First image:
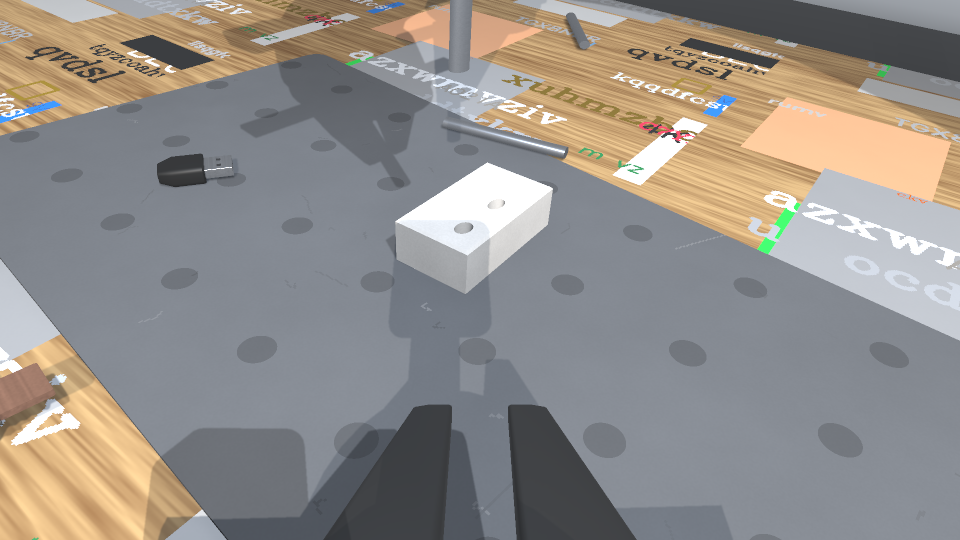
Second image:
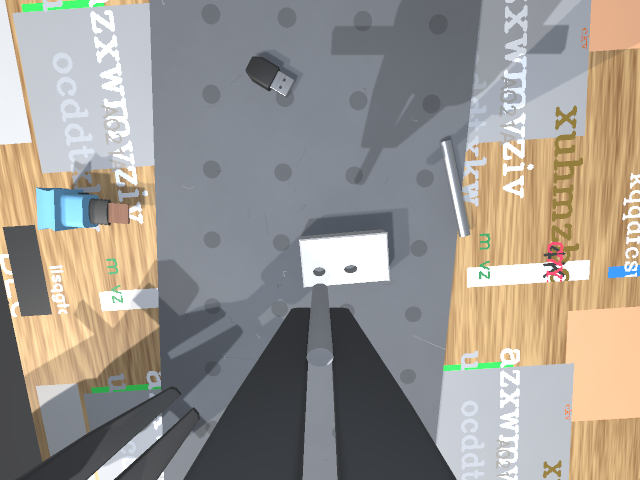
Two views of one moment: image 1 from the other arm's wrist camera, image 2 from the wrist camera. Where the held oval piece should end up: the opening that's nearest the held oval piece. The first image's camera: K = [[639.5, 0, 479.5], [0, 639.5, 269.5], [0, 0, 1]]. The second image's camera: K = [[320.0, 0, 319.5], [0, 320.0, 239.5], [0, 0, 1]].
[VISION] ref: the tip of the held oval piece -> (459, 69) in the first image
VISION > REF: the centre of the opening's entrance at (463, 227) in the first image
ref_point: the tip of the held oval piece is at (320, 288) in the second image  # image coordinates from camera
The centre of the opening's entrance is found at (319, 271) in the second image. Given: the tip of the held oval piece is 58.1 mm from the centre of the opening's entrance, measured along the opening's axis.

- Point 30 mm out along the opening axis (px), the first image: (467, 154)
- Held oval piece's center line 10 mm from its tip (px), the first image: (460, 37)
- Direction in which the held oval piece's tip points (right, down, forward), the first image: [-0.05, 0.79, 0.61]
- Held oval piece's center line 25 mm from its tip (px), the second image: (320, 306)
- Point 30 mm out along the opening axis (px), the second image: (319, 283)
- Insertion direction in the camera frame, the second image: [0.00, -0.14, 0.99]
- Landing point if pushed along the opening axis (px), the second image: (320, 263)
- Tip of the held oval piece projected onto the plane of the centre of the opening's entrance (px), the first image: (453, 221)

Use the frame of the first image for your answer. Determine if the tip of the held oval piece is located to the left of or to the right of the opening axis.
Left

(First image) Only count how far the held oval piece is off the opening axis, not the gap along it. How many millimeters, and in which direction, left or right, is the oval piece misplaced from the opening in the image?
4 mm, left

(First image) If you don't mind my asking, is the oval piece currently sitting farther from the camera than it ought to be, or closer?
farther

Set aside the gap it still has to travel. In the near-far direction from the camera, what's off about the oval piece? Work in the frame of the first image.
It's too far from the camera.

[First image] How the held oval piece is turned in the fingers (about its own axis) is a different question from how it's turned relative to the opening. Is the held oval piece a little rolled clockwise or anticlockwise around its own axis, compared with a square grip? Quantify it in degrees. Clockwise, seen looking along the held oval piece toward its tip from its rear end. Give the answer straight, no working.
1 deg anticlockwise

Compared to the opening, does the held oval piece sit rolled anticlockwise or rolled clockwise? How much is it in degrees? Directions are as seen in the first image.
4 deg clockwise

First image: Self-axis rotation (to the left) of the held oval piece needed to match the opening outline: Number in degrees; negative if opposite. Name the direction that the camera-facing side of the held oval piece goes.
-4
